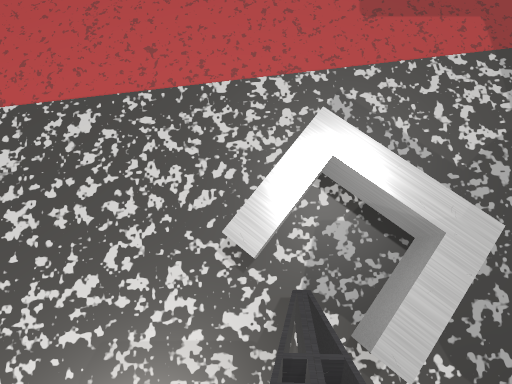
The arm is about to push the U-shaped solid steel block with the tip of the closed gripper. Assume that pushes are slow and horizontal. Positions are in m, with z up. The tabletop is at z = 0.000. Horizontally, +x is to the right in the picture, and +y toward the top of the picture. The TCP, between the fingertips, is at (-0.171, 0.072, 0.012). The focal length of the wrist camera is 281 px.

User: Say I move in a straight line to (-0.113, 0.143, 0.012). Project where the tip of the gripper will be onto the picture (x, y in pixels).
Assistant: (420, 142)

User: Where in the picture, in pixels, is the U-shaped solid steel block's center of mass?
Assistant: (362, 218)

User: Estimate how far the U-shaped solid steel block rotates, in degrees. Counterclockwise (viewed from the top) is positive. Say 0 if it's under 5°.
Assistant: 0

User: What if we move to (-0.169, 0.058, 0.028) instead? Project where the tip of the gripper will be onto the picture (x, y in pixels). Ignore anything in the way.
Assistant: (313, 354)

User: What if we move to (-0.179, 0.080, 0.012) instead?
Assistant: (280, 283)
